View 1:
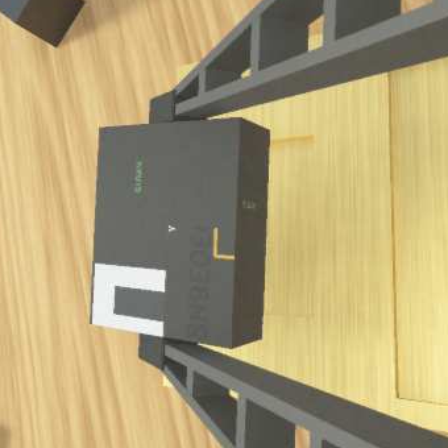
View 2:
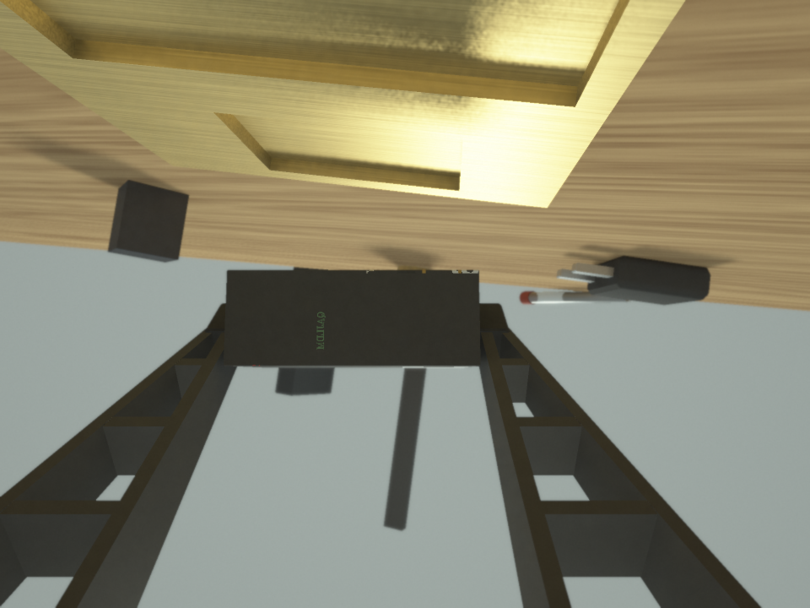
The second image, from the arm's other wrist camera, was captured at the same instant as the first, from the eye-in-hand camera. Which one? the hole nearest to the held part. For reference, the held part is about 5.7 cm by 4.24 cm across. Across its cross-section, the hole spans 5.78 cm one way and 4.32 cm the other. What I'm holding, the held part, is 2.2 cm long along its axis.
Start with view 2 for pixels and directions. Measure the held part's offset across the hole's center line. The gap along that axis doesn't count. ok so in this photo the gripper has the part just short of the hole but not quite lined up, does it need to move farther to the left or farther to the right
farther to the left
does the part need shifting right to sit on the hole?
no
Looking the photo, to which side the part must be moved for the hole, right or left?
Left
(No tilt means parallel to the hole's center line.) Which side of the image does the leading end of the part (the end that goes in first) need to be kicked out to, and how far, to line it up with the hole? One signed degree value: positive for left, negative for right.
-7°
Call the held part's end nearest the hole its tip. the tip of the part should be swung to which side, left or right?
right
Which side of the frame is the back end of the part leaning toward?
Right
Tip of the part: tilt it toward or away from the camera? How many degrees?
Toward, 3°
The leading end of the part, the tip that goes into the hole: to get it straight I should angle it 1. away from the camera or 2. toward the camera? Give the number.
2
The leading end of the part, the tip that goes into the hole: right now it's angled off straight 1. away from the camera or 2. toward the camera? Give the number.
1
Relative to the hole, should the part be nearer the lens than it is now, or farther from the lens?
Nearer
